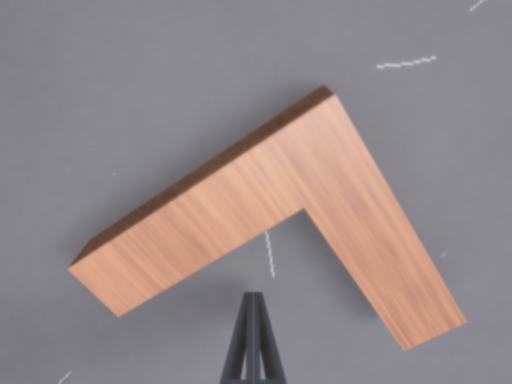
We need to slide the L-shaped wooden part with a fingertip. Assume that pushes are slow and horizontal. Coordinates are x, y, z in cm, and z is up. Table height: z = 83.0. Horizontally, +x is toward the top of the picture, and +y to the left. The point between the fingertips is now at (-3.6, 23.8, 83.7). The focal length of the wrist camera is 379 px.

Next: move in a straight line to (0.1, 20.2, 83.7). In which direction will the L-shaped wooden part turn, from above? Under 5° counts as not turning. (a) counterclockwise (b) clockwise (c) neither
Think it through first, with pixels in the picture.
The push goes from (253, 311) to (394, 199).
In the picture, it goes mostly right.
The center of mass is at (287, 227).
The push's line passes below the center of mass.
Pushing right, below the center of mass, turns it counterclockwise.
Answer: a

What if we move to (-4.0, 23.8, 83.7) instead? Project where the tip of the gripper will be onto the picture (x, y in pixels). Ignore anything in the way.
(253, 324)

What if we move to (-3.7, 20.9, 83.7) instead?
(352, 314)
